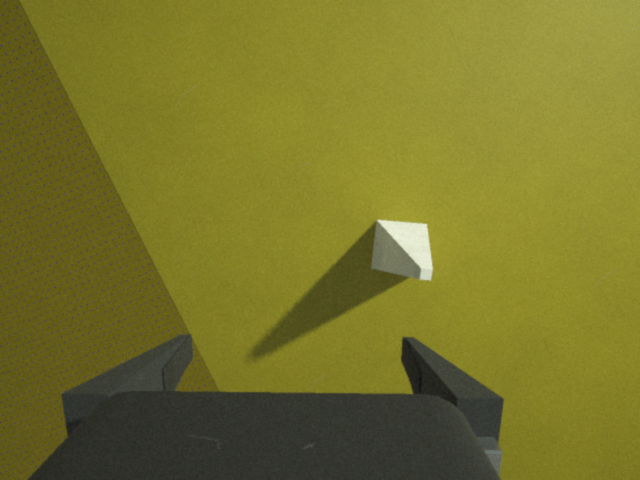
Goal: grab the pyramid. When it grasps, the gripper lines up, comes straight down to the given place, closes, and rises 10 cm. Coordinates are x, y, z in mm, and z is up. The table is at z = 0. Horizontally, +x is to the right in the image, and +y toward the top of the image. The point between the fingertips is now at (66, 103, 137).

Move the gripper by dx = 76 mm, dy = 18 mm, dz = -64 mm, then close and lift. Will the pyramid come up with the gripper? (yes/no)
yes

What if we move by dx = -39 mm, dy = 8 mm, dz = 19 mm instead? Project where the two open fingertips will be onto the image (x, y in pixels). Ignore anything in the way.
(77, 352) and (316, 354)

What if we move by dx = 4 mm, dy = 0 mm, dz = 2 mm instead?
(200, 347) and (411, 350)
